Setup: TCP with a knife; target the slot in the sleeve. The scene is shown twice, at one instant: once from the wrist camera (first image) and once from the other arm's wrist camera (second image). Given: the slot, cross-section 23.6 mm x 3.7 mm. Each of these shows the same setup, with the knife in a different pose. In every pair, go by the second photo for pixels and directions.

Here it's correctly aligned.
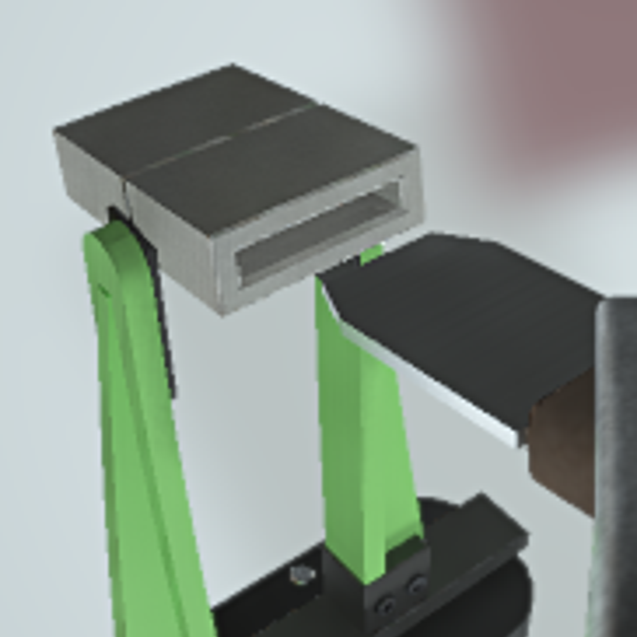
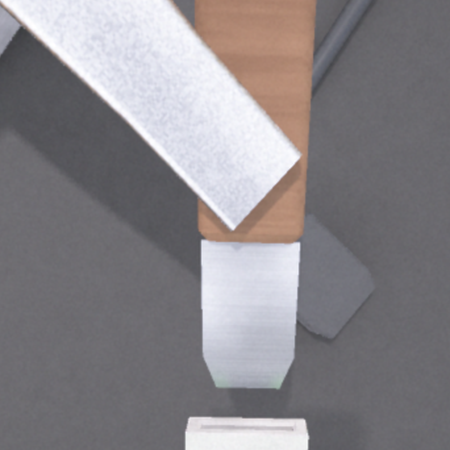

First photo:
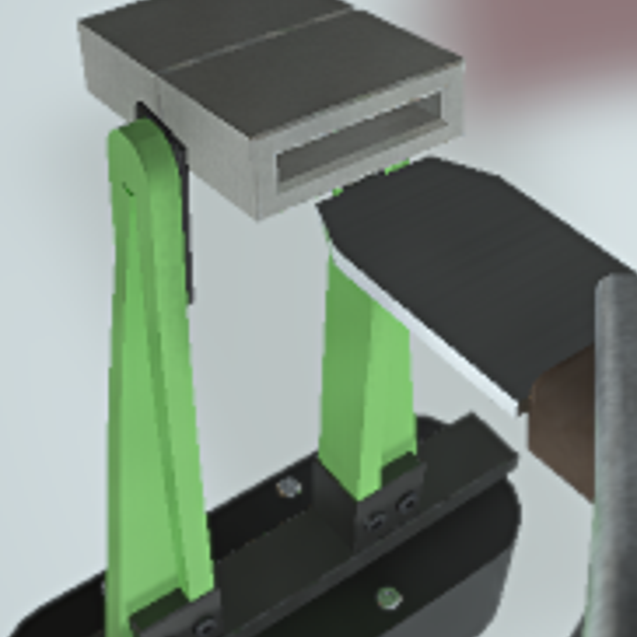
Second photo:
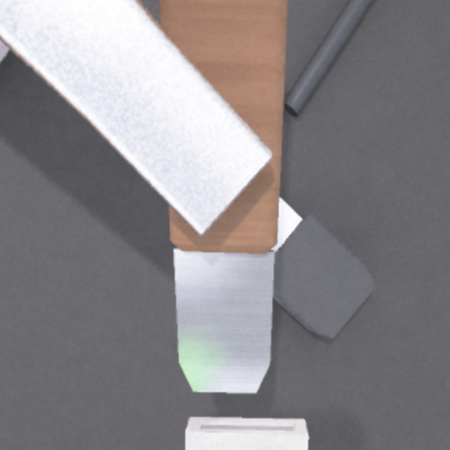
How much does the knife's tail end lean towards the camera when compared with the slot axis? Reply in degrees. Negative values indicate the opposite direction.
+5.8
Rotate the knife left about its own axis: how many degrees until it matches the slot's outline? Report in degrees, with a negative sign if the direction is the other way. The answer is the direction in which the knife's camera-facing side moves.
0.0
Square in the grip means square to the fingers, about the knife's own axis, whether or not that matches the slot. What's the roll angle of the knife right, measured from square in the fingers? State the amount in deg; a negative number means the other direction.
0.0
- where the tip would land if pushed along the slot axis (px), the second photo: (224, 424)

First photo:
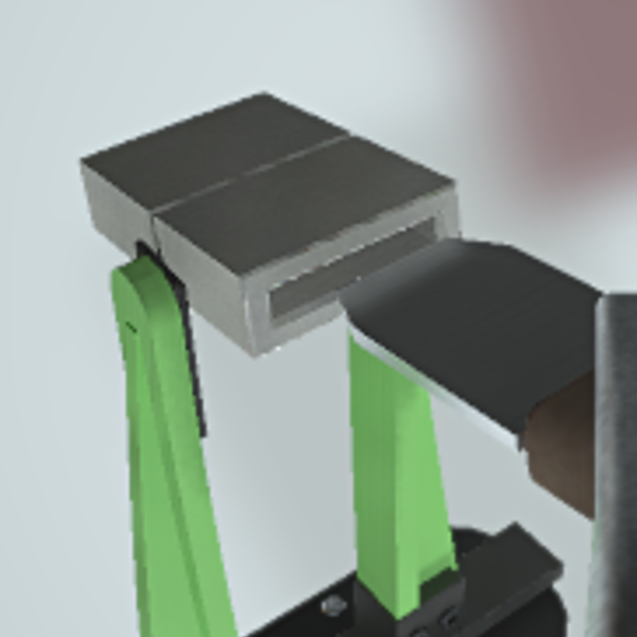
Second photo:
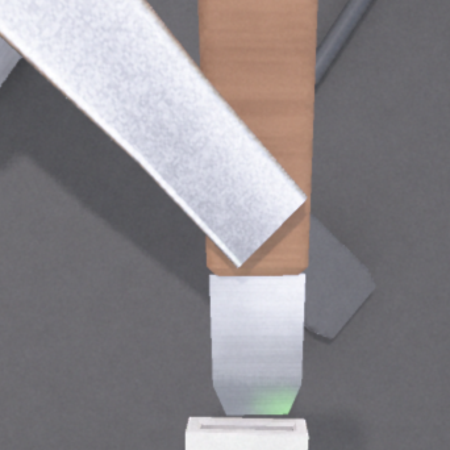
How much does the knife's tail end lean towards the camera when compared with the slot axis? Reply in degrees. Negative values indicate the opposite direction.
-1.1
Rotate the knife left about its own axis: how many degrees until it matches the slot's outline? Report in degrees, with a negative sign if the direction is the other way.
+2.5
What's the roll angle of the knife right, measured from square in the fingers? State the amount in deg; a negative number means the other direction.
+2.6
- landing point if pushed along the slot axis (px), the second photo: (256, 425)

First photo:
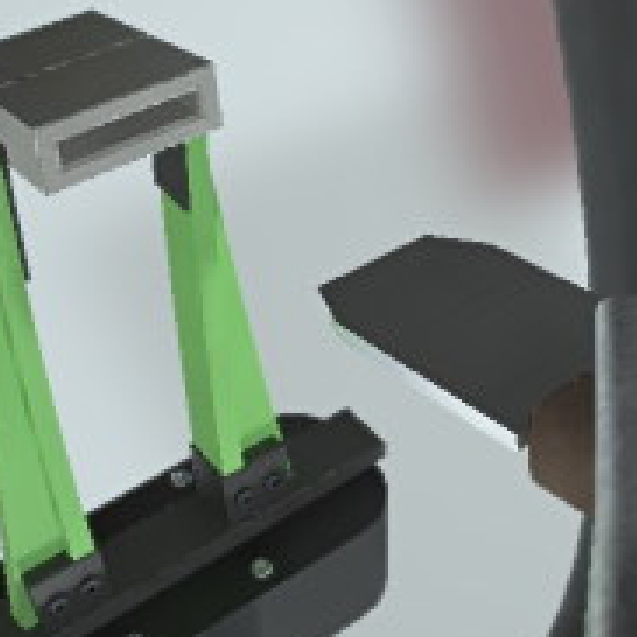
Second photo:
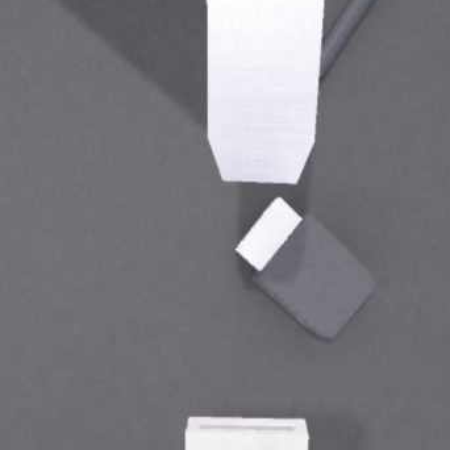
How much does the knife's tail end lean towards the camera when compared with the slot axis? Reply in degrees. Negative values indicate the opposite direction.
0.0
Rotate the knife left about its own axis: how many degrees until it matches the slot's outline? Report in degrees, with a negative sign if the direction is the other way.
0.0
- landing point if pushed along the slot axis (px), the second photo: (253, 427)

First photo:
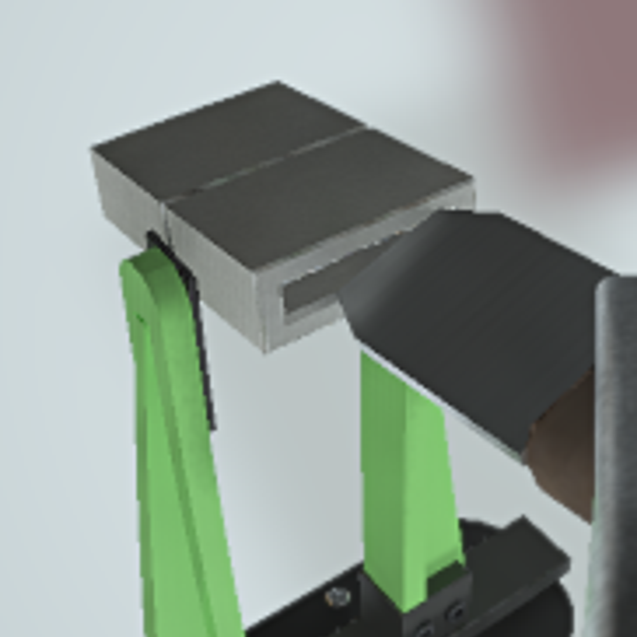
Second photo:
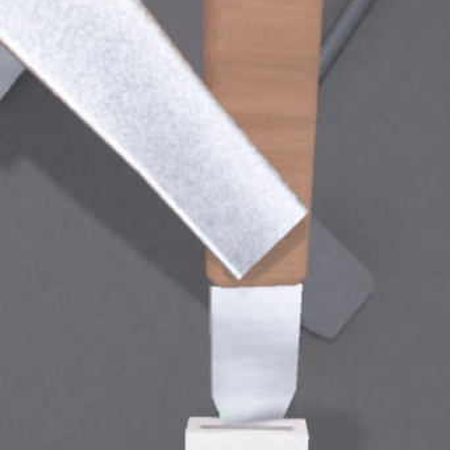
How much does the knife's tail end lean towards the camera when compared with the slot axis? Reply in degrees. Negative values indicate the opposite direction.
0.0
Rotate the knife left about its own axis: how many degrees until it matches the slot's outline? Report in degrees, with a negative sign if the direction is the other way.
+18.1
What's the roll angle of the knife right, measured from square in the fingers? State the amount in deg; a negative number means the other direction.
+18.1
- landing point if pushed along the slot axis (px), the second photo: (253, 424)
